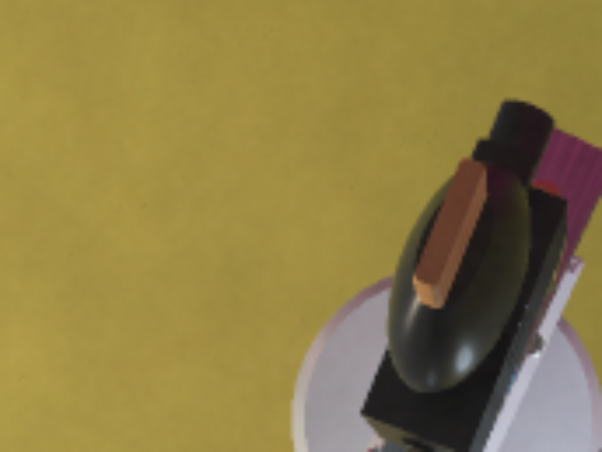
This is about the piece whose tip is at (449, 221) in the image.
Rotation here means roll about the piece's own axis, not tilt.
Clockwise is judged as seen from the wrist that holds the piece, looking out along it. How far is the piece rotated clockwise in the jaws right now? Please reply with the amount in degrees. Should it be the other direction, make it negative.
+3

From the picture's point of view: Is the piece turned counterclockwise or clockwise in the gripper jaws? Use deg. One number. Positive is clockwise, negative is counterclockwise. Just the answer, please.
-3

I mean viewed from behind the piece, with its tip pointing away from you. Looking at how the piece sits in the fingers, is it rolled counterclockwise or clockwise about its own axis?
clockwise
